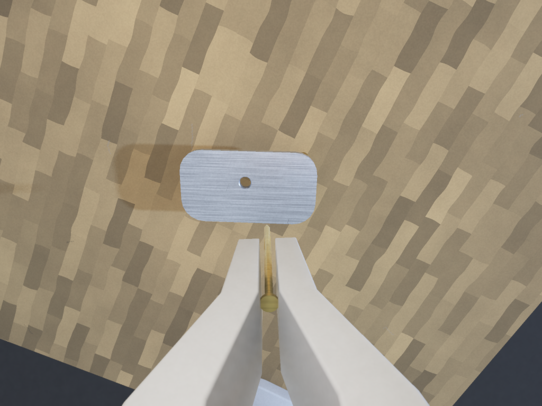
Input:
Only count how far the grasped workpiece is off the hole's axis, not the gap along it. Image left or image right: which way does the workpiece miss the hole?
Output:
Image right
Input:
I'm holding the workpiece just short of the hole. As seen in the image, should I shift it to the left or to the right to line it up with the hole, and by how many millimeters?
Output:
To the left, 12 mm
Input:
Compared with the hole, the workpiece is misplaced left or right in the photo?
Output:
Right
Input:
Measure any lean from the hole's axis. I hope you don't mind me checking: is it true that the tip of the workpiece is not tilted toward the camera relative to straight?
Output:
Yes
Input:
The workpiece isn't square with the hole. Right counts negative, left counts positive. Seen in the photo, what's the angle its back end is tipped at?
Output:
-4°
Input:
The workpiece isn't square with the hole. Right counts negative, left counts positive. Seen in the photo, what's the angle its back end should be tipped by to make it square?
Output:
4°
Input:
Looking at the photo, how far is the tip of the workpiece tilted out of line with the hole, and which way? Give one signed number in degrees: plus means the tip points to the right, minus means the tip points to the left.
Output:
-4°
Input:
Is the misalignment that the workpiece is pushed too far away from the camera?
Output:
Yes
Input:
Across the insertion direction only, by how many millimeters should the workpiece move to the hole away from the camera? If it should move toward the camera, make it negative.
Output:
-2 mm
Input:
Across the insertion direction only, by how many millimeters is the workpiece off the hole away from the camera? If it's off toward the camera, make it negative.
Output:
+2 mm
